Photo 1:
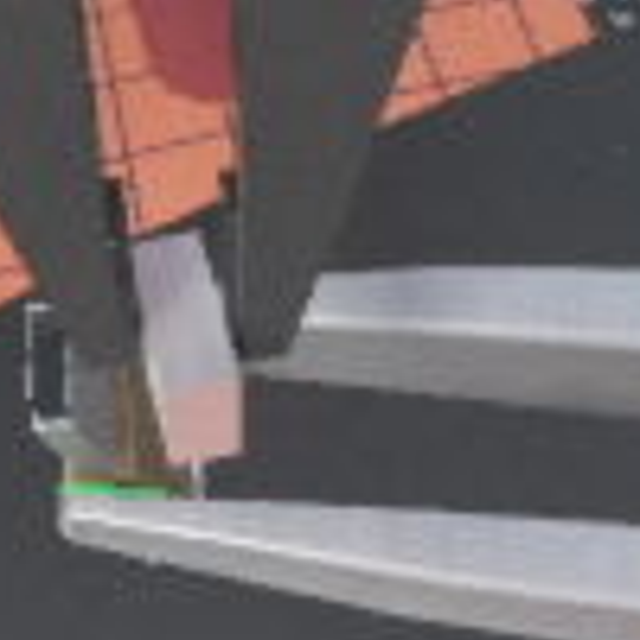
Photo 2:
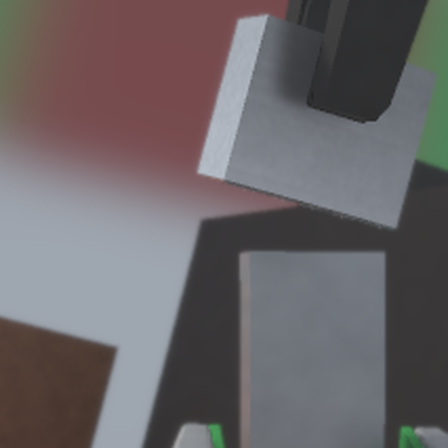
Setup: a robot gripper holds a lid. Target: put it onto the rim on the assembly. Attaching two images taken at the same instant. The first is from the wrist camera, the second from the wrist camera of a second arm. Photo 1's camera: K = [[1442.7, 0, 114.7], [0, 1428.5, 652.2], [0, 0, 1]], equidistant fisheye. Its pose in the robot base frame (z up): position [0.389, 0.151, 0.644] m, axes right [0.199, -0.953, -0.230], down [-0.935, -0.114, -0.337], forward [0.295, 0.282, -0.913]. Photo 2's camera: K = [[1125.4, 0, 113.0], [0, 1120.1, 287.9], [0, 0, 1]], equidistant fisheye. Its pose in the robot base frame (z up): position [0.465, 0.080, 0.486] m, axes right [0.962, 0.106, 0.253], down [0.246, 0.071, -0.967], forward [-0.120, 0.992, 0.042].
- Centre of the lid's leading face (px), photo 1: (187, 389)
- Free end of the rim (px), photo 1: (47, 364)
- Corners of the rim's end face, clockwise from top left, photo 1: (24, 305), (63, 299), (72, 425), (32, 430)
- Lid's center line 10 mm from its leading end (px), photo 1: (183, 342)
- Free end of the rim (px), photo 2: (312, 252)
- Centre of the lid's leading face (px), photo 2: (296, 203)
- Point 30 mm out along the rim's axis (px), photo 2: (306, 2)
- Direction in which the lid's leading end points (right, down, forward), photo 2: [-0.26, 0.96, 0.11]
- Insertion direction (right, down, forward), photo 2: [0.01, 1.00, -0.01]
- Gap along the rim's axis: 4.3 mm
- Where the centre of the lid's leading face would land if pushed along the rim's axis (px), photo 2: (296, 246)
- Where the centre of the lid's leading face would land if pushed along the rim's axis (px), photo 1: (193, 398)
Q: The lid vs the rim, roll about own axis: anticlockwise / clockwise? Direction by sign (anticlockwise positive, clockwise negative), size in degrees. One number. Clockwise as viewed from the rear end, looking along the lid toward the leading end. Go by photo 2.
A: 9
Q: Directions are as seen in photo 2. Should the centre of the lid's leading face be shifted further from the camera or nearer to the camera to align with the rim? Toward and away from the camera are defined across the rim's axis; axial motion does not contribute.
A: Further
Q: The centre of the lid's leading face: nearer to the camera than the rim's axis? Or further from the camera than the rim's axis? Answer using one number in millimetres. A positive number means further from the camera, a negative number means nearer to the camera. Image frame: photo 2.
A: -18.2
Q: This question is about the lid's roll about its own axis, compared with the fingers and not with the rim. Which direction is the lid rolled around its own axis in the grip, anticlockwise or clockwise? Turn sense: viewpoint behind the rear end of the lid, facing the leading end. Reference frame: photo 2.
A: Anticlockwise
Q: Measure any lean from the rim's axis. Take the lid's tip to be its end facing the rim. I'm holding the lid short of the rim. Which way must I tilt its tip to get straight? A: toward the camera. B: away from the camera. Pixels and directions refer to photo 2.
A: A
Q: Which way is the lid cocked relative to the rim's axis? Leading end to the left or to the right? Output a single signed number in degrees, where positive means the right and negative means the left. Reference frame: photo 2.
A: -16
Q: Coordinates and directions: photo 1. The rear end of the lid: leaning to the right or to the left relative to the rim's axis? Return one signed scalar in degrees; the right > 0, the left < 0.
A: 7
